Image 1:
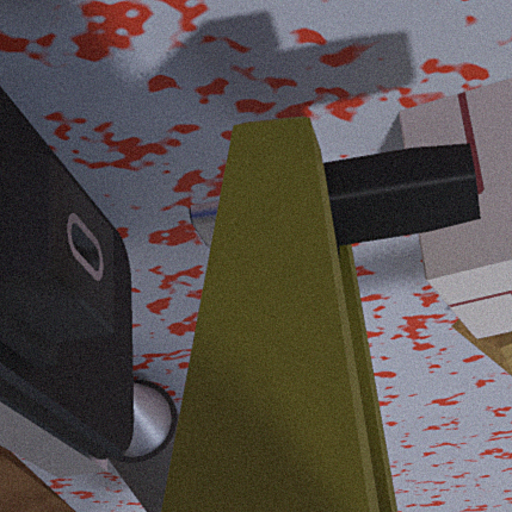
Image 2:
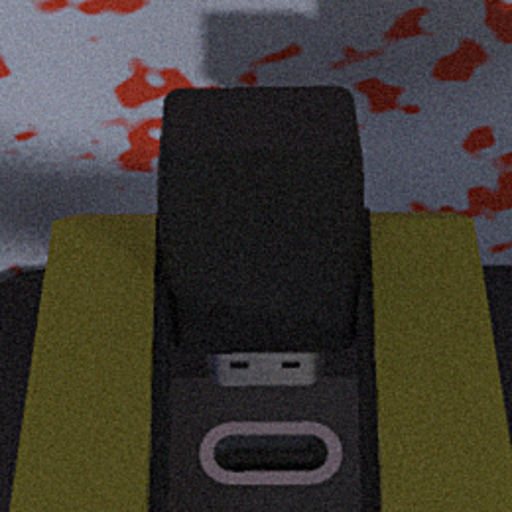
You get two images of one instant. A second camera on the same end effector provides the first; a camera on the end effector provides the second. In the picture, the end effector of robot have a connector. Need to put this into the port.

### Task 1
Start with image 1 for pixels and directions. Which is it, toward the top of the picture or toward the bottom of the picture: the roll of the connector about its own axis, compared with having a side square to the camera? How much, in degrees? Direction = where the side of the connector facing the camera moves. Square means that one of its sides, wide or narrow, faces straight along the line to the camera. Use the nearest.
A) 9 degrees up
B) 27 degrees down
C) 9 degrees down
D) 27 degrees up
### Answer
D
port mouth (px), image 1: (85, 247)
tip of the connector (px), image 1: (199, 227)
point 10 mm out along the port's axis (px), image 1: (170, 233)
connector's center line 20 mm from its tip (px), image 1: (375, 198)
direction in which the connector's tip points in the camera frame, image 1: [-0.98, 0.16, 0.14]
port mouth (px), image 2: (270, 453)
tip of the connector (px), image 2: (265, 371)
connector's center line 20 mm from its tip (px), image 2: (261, 221)
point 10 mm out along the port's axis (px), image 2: (270, 393)
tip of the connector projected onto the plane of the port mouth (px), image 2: (267, 453)
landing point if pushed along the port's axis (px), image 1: (84, 246)
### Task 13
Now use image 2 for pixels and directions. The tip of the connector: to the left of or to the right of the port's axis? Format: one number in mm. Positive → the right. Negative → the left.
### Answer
-0.3
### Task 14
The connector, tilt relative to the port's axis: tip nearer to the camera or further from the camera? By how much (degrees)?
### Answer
1 degree further
